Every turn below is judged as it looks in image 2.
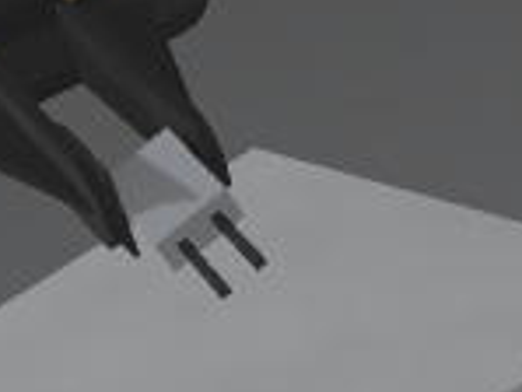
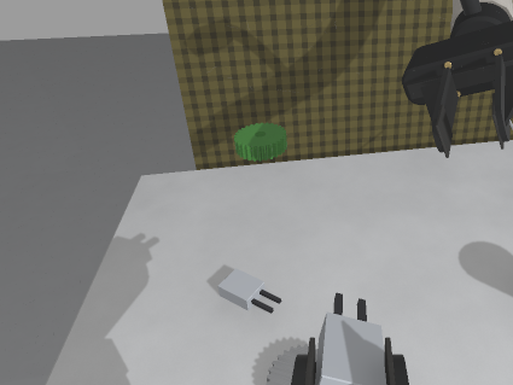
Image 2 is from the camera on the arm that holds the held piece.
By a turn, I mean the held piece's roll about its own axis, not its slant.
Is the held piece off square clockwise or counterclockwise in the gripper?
clockwise
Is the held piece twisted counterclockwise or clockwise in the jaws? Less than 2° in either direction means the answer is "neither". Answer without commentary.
clockwise
